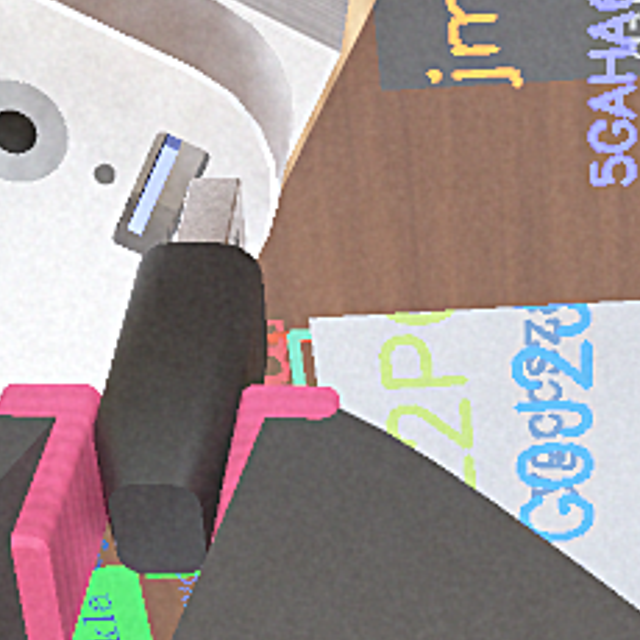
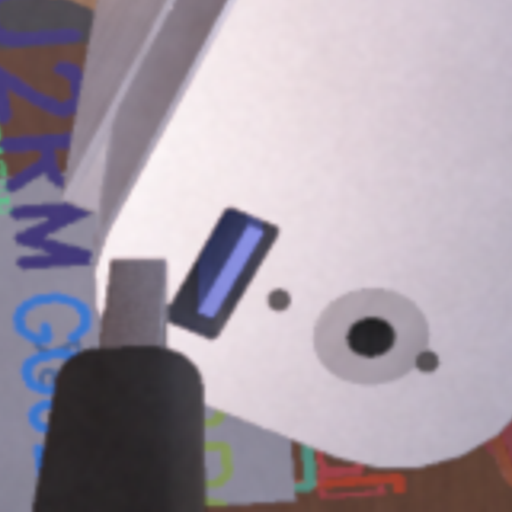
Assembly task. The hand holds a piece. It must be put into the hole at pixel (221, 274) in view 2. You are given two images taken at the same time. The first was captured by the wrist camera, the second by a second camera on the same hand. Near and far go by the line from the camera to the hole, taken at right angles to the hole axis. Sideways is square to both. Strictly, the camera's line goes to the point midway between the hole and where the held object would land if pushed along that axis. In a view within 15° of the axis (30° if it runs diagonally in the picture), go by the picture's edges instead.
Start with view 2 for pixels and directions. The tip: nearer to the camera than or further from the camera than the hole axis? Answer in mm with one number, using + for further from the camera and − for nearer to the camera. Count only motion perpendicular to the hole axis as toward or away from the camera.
0
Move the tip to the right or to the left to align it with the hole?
right
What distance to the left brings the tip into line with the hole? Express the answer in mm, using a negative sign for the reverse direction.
-6
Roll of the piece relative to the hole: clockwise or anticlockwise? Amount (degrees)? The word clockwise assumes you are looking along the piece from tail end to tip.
27 degrees anticlockwise
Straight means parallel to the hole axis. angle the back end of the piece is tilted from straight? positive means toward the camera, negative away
+6°
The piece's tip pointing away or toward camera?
away
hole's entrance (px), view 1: (160, 198)
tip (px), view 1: (221, 234)
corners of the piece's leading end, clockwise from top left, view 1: (190, 175), (241, 176), (250, 290), (202, 289)
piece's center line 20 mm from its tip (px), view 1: (193, 365)
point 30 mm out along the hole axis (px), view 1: (102, 359)
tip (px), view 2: (140, 324)
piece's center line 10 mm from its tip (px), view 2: (132, 411)
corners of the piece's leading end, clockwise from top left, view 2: (109, 255), (167, 255), (169, 392), (113, 392)
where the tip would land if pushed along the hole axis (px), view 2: (144, 269)
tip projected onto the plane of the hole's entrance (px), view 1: (229, 204)
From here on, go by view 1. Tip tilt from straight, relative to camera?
6° toward the camera.
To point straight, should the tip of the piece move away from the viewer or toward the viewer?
away
